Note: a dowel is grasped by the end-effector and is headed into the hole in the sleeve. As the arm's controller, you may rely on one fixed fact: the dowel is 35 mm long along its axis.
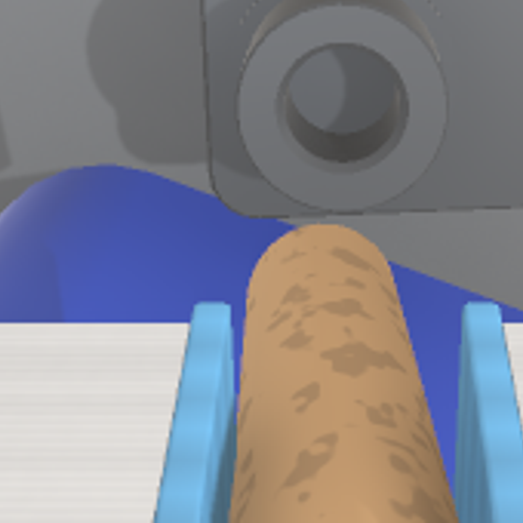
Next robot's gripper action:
Swing the dowel's tail end 4 deg left and 6 deg away from the camera, pivoting on its tip. Move the dowel 1.3 mm right. Then slide it straight in.
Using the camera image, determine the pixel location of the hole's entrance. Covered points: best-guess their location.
[342, 108]
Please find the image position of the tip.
[321, 296]
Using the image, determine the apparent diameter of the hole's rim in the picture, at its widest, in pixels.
117
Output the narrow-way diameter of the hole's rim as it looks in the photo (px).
114
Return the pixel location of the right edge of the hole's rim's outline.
[400, 110]
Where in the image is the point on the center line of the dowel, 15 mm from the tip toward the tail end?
[332, 420]
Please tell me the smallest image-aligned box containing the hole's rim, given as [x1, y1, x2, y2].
[284, 50, 400, 165]
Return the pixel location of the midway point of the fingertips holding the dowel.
[346, 478]
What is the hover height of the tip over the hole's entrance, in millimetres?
37.1
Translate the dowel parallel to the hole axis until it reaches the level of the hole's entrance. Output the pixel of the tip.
[330, 108]
